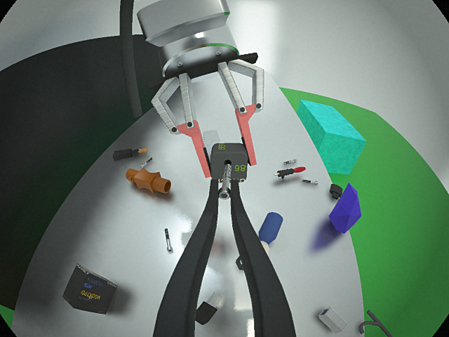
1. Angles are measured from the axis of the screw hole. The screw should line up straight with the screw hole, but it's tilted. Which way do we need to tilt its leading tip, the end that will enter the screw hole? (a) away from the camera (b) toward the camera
a
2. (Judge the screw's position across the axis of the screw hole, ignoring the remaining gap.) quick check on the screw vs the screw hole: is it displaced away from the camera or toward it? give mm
toward the camera, 2.8 mm
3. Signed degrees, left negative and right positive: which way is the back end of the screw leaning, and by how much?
-5.7°
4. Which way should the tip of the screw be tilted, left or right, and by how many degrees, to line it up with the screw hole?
Left, 5.7 degrees
